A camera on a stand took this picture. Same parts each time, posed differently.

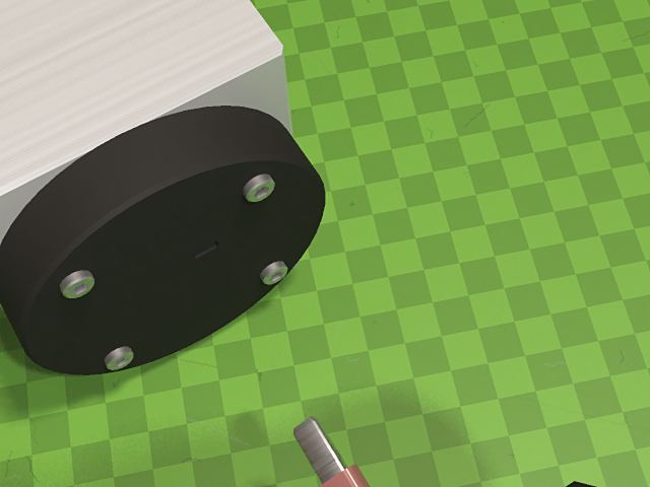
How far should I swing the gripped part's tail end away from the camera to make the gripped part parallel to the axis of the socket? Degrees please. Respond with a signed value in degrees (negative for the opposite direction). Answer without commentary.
-10

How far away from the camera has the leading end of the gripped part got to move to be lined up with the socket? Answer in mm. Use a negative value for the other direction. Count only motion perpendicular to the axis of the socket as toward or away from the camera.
+1.0

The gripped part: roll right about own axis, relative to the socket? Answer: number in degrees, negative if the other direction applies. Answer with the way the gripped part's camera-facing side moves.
-30

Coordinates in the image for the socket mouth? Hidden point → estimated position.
(205, 250)

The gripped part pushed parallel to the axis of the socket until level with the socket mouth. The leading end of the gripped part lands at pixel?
(198, 252)

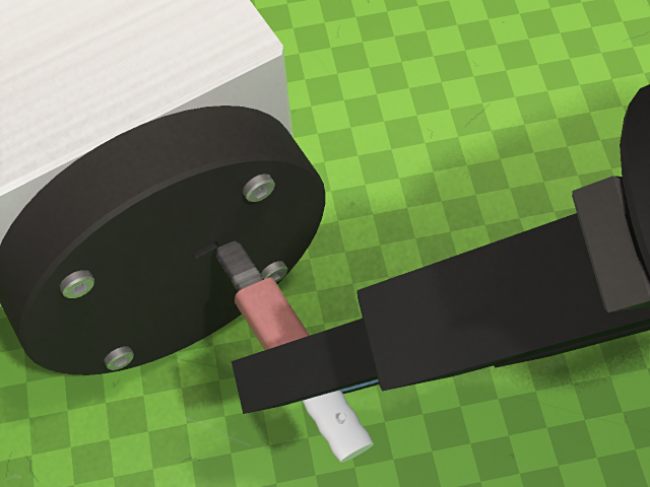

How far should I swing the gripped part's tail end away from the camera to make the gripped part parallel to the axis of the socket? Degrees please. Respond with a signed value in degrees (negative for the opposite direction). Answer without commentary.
0

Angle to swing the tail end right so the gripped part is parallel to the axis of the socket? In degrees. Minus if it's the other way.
0

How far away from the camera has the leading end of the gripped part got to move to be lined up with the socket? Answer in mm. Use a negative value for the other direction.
-0.7

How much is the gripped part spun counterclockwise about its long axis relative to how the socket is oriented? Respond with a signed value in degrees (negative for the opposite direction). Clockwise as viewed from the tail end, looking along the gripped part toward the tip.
-13

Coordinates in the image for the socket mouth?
(205, 250)

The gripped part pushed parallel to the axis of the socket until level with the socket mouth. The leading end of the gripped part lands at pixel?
(222, 241)

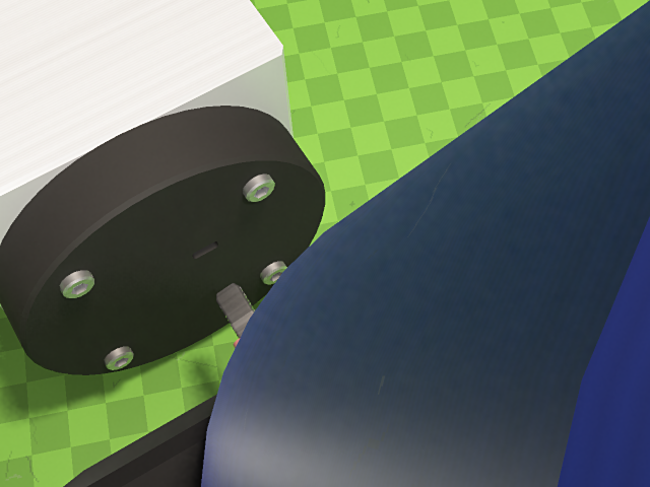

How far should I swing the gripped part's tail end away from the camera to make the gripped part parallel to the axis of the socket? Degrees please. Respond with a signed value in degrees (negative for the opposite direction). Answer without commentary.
0

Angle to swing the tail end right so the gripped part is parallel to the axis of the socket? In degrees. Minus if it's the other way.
+1

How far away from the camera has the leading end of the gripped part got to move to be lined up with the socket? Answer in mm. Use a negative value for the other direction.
-4.1

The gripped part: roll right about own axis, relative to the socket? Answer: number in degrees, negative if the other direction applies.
-14

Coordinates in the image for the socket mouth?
(205, 250)

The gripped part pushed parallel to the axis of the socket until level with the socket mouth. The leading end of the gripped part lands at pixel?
(207, 259)

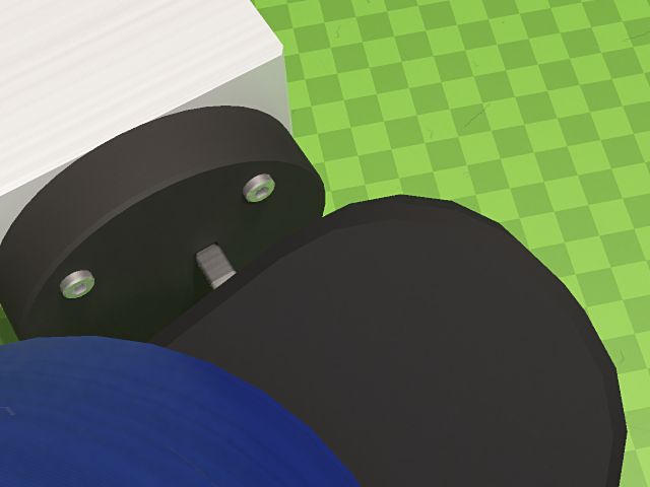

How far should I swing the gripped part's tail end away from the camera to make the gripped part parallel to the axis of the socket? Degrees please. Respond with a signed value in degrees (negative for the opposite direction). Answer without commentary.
0

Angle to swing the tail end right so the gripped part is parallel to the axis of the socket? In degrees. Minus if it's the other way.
0

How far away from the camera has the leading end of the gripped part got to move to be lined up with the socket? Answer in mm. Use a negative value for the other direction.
0.0

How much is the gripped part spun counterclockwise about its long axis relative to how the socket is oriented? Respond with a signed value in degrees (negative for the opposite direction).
0

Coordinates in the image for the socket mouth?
(205, 250)

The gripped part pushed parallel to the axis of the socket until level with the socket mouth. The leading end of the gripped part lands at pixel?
(205, 250)

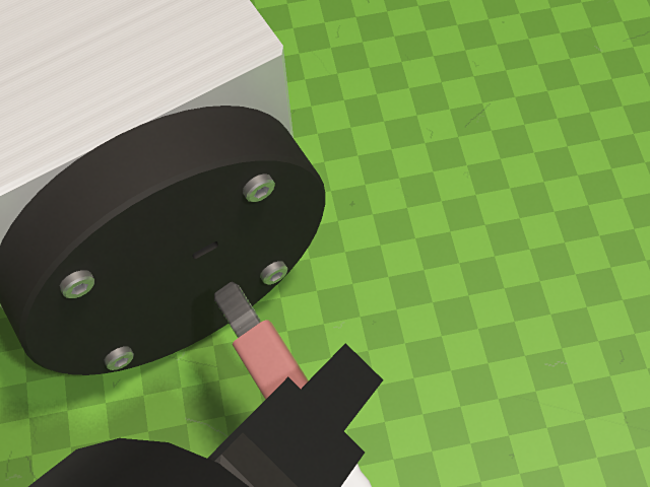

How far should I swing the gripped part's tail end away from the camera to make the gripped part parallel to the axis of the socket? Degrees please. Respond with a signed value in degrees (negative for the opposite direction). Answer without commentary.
0

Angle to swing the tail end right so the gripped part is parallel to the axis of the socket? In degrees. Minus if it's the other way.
0

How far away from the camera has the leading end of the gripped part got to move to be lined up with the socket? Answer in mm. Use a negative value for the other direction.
-0.7

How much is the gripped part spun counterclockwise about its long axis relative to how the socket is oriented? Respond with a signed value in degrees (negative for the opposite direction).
+15

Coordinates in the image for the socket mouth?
(205, 250)

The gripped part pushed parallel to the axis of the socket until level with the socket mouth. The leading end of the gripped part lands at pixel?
(202, 253)

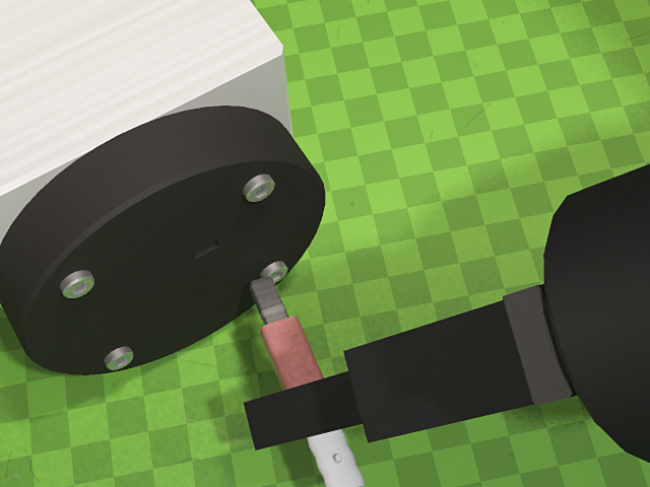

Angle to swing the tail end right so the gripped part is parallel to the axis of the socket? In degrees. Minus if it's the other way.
+9

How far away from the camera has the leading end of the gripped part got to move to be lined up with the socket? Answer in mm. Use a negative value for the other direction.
-21.0

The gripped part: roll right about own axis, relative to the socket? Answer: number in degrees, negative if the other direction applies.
+9

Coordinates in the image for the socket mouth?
(205, 250)

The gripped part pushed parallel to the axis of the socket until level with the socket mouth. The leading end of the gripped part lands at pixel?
(253, 270)

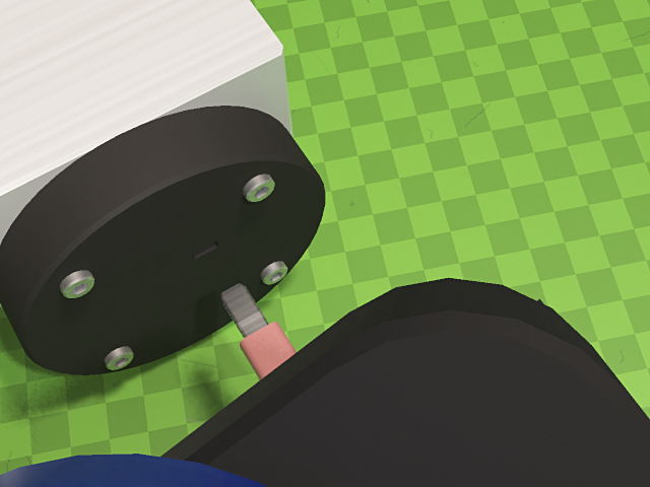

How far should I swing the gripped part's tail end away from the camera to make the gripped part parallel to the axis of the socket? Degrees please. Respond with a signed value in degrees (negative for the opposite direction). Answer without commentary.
0

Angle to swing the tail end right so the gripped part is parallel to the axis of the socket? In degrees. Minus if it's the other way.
0

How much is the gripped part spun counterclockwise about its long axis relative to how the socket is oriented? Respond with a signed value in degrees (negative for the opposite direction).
0

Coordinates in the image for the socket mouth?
(205, 250)

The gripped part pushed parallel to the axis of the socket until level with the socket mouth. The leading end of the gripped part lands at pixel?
(206, 249)

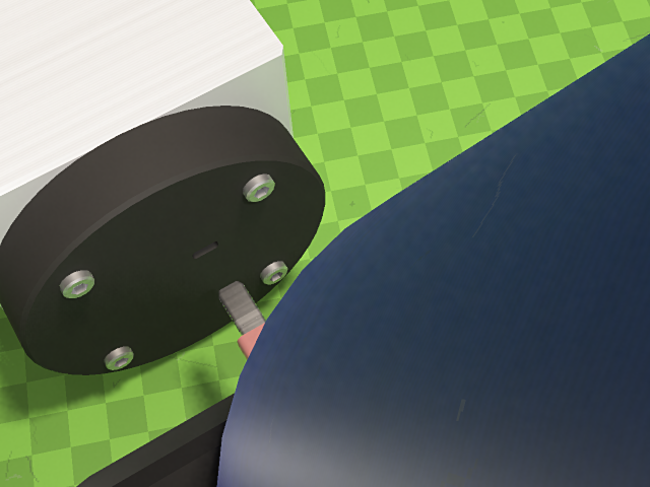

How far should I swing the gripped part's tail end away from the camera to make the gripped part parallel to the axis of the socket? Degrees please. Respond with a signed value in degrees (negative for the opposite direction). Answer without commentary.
0

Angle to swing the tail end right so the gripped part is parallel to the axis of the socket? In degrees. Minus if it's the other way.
0

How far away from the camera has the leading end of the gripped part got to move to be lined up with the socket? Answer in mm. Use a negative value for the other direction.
0.0

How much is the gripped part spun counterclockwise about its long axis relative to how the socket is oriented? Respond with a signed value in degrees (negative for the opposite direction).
0

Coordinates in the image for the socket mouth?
(205, 250)

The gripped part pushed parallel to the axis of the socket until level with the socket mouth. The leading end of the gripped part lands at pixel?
(205, 250)
